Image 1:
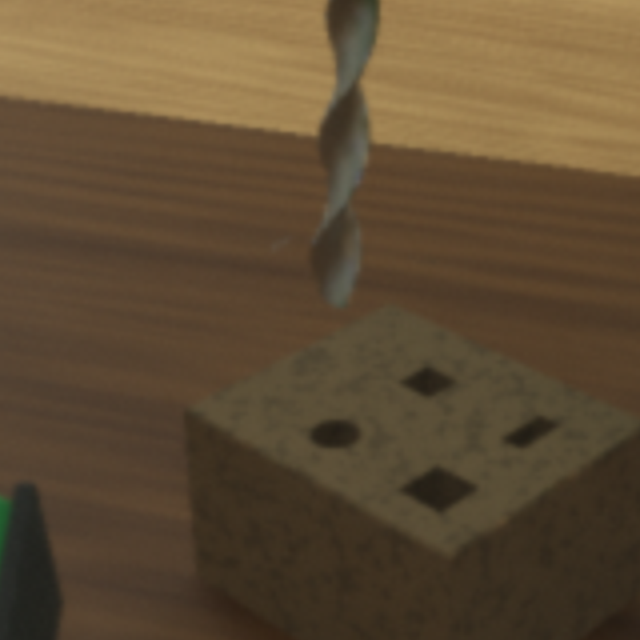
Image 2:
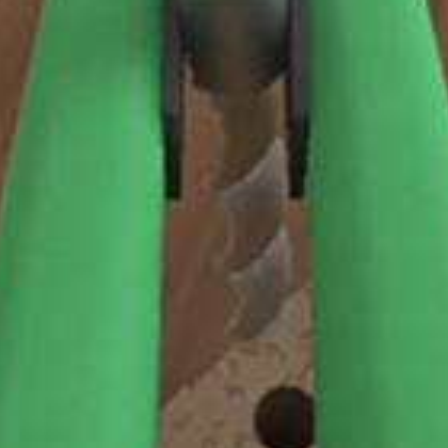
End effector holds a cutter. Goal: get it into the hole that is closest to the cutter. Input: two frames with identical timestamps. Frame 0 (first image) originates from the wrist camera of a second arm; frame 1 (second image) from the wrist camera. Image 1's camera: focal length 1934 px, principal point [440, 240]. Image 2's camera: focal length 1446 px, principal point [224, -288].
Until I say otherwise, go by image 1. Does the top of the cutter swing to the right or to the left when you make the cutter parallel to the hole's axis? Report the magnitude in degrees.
left, 5°

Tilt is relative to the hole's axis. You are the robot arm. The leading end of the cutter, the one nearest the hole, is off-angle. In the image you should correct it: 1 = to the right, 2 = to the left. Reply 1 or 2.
1

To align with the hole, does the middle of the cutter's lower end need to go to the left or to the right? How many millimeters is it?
0 mm

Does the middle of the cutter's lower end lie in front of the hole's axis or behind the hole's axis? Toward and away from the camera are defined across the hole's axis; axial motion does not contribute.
in front

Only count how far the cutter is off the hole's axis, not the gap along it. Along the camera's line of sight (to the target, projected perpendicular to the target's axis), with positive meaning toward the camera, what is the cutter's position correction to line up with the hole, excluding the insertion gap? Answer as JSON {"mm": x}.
{"mm": -3}

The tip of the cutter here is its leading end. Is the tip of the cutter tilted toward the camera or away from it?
away

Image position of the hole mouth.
[335, 434]

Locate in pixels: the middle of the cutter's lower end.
[332, 295]

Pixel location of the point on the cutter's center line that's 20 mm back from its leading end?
[343, 135]

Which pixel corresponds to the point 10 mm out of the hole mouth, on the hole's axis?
[333, 361]

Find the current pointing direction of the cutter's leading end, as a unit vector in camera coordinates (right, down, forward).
[-0.09, 0.87, 0.49]

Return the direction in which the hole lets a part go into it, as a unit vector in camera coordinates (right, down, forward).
[0.00, 0.89, 0.46]

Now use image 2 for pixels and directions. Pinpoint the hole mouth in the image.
[287, 420]

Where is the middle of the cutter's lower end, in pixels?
[256, 322]

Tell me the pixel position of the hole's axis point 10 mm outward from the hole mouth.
[290, 375]

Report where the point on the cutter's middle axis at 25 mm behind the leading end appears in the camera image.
[247, 195]

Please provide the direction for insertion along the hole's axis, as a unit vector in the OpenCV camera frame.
[0.00, 0.72, 0.69]

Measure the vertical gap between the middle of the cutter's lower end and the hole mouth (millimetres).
21 mm

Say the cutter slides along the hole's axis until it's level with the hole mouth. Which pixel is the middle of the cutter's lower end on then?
[253, 420]

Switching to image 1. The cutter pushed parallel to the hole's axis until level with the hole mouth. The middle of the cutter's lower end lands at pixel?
[337, 448]
